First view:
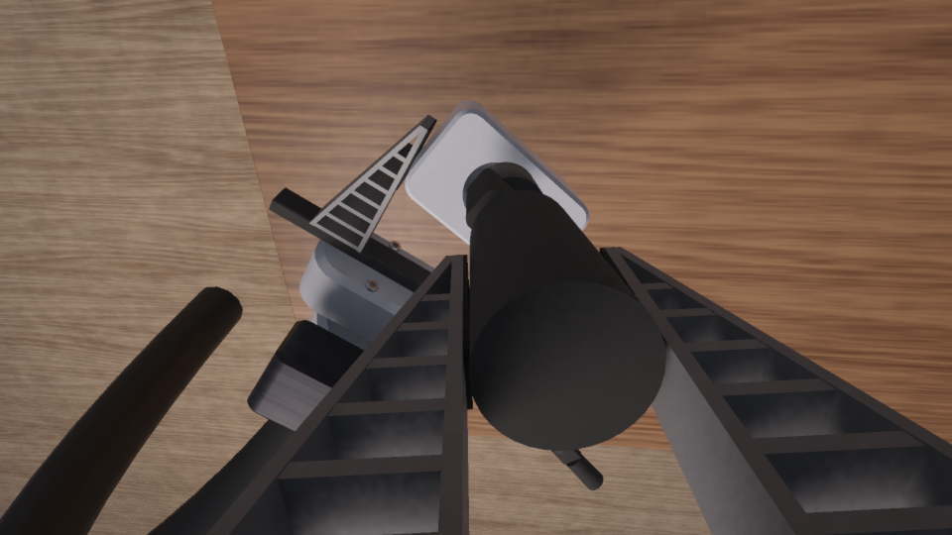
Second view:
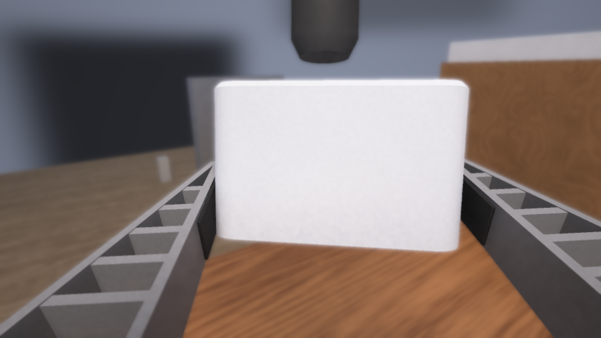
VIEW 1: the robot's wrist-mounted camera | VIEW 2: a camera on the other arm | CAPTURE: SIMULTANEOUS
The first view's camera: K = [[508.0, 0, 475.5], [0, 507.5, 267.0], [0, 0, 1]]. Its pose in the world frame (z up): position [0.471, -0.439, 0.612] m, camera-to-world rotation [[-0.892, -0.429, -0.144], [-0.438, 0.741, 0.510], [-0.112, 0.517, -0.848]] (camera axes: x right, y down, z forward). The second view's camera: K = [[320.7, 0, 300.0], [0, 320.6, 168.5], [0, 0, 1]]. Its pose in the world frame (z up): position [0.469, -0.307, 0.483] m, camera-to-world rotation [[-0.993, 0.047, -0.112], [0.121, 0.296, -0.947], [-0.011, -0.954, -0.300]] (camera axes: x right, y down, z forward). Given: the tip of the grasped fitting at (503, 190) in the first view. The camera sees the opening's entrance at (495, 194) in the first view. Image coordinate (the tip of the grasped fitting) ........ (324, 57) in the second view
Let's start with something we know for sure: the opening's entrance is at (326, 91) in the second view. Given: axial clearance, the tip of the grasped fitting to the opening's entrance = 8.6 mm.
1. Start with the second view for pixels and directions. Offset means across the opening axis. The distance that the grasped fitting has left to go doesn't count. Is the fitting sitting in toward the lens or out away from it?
out
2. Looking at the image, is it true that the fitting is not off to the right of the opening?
Yes
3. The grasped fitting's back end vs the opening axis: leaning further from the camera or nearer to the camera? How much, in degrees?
Further, 1 deg
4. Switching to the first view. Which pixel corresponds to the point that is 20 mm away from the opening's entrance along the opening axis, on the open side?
(499, 215)
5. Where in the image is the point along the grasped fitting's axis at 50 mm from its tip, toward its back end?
(526, 253)
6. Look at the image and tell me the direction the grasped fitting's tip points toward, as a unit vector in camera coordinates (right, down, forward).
[-0.03, -0.37, 0.93]
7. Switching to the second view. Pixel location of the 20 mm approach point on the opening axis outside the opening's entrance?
(328, 2)
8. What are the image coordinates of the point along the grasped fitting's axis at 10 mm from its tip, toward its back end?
(324, 15)
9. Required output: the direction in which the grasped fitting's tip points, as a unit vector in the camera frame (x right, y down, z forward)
[-0.01, 1.00, 0.08]
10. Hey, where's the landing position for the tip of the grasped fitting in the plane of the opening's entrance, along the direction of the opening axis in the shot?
(323, 93)
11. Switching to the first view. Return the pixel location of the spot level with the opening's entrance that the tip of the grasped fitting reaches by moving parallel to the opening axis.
(501, 182)
